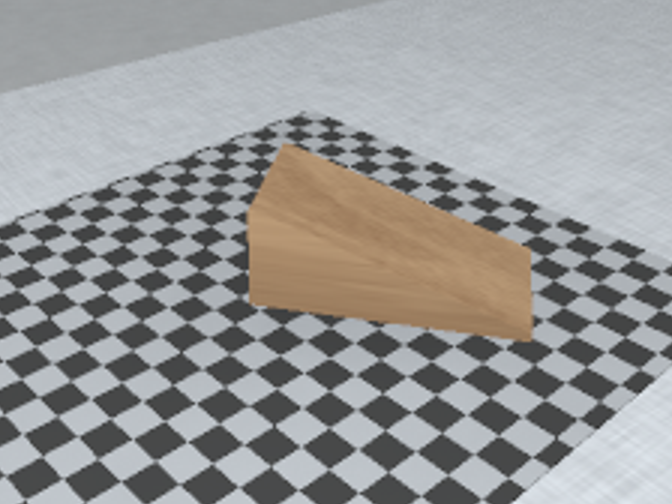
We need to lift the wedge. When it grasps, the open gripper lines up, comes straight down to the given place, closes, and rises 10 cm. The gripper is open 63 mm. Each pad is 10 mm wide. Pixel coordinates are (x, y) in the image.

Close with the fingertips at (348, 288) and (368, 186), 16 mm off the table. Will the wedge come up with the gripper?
Yes.
